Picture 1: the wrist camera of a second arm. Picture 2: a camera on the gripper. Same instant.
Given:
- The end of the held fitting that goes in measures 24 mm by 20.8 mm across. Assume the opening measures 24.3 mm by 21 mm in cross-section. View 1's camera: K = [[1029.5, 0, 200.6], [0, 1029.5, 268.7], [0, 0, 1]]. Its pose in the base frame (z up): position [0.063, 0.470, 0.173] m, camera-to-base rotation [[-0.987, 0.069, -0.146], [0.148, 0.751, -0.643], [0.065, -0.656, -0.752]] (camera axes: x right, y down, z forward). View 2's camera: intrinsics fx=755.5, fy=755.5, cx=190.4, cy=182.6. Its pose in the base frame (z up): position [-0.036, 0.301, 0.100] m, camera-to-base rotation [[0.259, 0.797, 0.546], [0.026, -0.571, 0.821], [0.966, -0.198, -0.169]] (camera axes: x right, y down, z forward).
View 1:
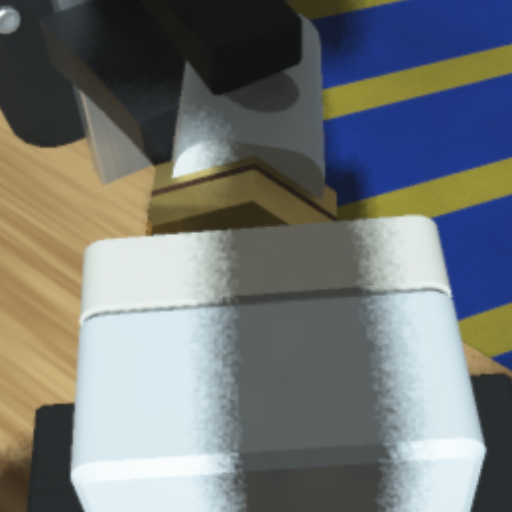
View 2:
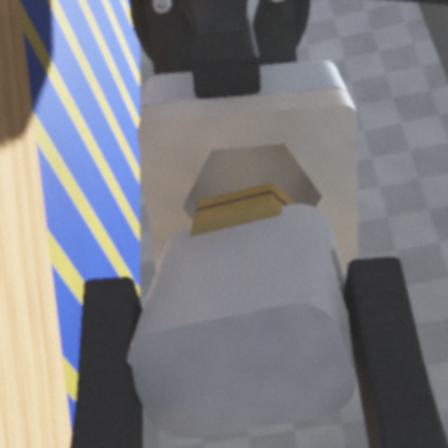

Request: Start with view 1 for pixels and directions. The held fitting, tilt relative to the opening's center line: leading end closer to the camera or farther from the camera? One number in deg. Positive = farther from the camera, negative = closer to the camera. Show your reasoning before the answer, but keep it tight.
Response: Leading end at [234, 275]
30 mm back along its center line: [243, 112]
If it were straight, that would be at [224, 93]
The difference has a component of 18.9 px farther from the camera
At about 5.7 px/mm, that's 18.9 / 5.7 = 3.3 mm
Its rear end leans asin(3.3 / 30) = 6° that way, so its leading end points closer to the camera
Answer: -6
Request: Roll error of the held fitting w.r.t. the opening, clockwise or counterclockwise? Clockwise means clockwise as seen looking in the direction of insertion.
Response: Counterclockwise
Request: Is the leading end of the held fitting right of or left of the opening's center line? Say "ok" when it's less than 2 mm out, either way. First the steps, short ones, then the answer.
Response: Leading end at [234, 275], opening at [266, 339]
Gap along the axis ≈ 9.0 mm
Pushed straight in, it lands at [238, 342]
Its miss has a component of 28.0 px left
Scale that way ≈ 9.46 px/mm
Offset = 28.0 / 9.46 = 3.0 mm
Answer: Left
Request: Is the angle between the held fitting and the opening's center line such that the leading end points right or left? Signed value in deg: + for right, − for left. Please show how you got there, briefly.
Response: Leading end at [234, 275]
30 mm back along its center line: [243, 112]
If it were straight, that would be at [224, 93]
The difference has a component of 17.7 px right
At about 7.66 px/mm, that's 17.7 / 7.66 = 2.3 mm
Its rear end leans asin(2.3 / 30) = 4° that way, so its leading end points left
Answer: -4
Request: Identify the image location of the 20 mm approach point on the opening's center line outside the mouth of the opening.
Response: [255, 198]
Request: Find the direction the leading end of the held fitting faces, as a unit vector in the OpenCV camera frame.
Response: [-0.06, 0.71, -0.70]
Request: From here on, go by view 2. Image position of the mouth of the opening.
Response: [251, 202]
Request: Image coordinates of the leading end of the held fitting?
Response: [254, 244]
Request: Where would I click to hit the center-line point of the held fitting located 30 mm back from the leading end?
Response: [241, 354]
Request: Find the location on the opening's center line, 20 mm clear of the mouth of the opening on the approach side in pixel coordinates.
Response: [259, 266]
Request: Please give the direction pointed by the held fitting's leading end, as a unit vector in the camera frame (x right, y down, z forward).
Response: [0.13, -0.40, 0.91]
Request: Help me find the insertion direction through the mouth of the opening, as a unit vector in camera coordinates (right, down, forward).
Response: [0.01, -0.46, 0.89]
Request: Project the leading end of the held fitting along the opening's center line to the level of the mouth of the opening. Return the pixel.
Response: [251, 216]
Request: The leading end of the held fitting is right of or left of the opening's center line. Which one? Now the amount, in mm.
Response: Left, 0.4 mm
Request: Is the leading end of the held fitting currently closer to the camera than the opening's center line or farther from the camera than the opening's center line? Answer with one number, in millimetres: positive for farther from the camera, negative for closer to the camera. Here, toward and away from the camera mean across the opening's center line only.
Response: 2.9
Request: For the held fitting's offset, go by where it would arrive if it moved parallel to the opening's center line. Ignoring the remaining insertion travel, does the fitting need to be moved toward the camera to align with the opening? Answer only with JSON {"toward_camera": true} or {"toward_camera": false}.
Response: {"toward_camera": true}
